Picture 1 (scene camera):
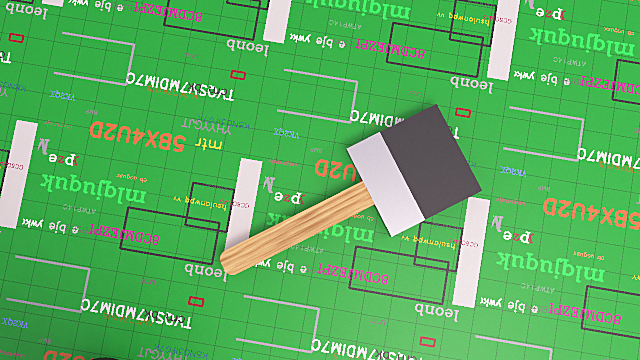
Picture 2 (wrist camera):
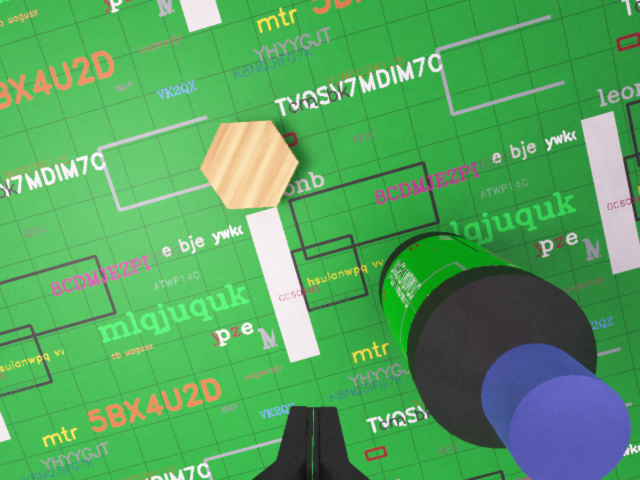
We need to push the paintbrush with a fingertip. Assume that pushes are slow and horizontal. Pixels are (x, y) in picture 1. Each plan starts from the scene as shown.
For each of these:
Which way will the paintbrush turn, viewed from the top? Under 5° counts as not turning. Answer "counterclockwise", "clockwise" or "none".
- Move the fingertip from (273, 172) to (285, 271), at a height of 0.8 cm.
counterclockwise
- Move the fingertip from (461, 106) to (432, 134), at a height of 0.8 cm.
none
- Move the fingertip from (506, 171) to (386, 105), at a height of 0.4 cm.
counterclockwise
